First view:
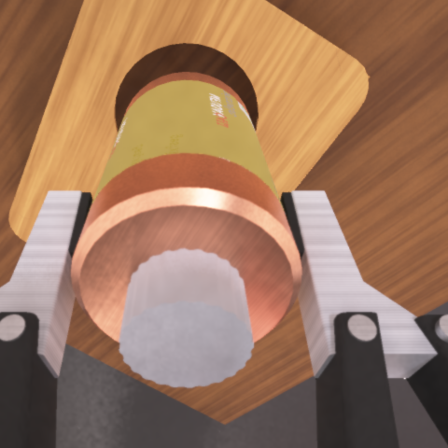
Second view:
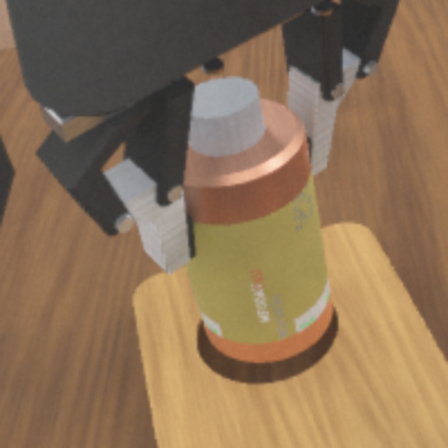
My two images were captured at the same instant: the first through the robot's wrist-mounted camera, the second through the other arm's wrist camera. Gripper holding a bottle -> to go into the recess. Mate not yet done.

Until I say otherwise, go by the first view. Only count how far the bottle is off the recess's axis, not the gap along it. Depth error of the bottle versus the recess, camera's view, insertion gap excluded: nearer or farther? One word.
farther
